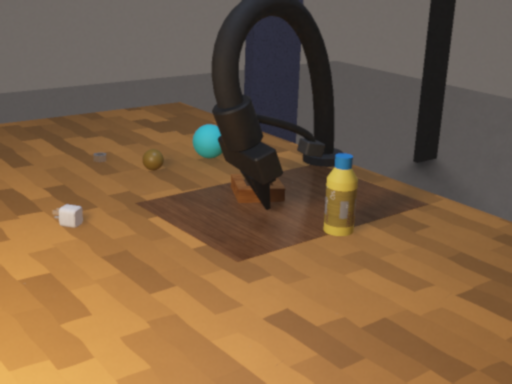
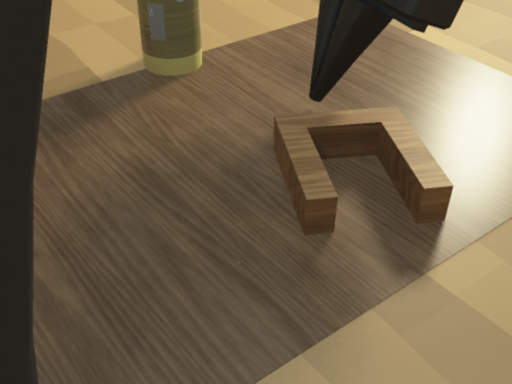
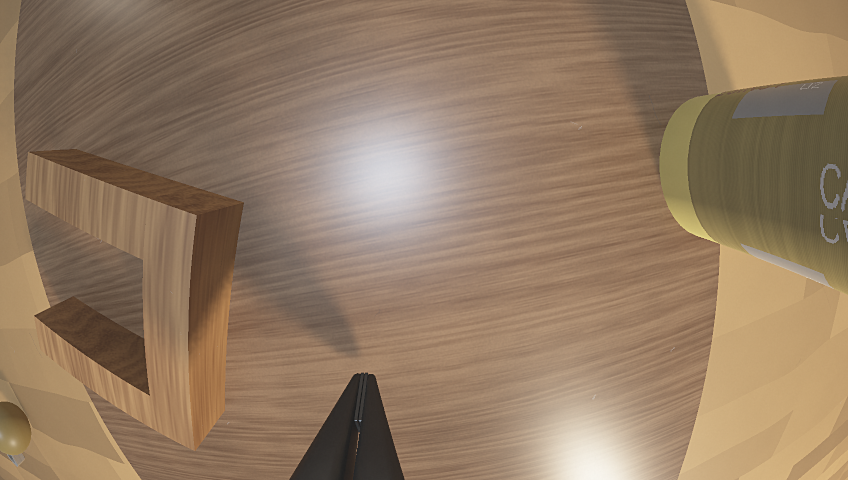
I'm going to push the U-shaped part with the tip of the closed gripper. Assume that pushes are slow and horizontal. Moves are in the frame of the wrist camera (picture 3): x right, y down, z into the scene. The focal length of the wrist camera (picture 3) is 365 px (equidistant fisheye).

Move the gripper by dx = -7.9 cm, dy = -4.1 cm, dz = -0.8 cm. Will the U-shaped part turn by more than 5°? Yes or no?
Yes

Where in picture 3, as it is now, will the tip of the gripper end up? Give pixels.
(142, 247)
